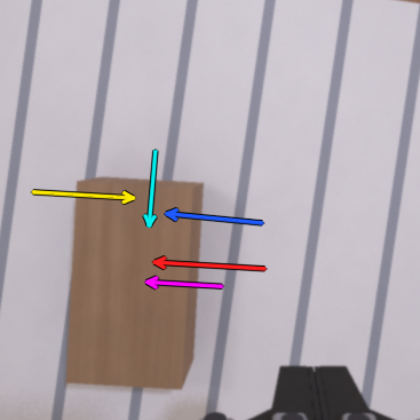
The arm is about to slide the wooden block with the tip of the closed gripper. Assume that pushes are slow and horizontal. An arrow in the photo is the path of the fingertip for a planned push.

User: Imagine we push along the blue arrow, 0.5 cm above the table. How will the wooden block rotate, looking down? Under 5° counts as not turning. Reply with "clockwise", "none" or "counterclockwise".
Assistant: counterclockwise
